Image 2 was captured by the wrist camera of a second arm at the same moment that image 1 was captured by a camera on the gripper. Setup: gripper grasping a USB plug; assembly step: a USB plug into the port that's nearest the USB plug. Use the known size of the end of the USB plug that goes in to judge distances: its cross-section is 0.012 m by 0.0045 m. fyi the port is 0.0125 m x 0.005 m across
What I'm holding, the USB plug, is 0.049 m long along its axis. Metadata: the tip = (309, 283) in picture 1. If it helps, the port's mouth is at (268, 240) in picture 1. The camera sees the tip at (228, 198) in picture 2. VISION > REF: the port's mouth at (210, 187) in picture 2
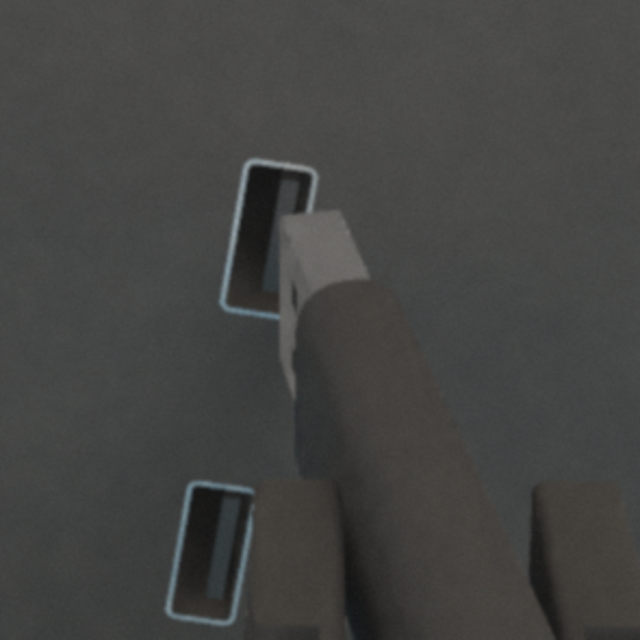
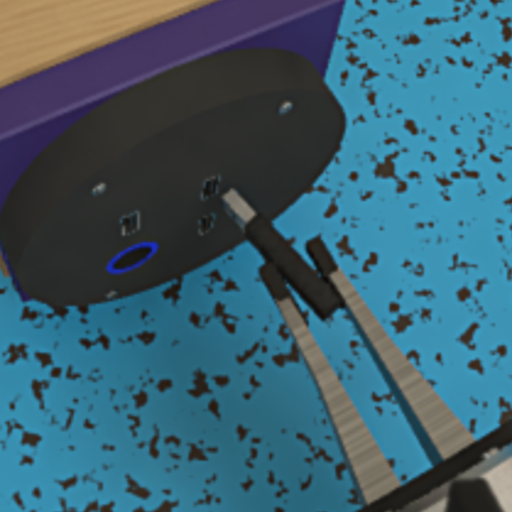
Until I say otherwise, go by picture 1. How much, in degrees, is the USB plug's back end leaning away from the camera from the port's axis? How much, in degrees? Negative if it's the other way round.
+1
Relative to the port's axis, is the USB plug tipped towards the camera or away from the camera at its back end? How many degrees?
away, 1 deg
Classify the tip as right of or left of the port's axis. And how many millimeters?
right, 3 mm
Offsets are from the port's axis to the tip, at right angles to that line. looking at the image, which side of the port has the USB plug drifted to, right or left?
right
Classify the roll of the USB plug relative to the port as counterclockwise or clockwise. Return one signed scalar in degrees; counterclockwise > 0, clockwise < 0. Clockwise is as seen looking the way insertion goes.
+9
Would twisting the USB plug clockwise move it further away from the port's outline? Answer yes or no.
No
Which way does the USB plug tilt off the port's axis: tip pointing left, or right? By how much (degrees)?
left, 12 deg
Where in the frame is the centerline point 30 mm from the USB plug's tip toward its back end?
(414, 557)
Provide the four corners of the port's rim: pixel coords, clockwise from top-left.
(249, 161), (314, 171), (287, 316), (223, 306)
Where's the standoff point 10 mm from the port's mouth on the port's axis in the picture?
(264, 309)
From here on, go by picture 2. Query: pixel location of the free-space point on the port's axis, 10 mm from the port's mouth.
(225, 212)
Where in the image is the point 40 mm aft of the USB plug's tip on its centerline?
(311, 289)
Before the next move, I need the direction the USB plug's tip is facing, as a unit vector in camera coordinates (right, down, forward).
[-0.62, -0.69, 0.37]
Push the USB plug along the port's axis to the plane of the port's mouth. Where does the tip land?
(219, 183)
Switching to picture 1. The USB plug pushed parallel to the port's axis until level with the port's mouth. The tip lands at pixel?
(309, 241)
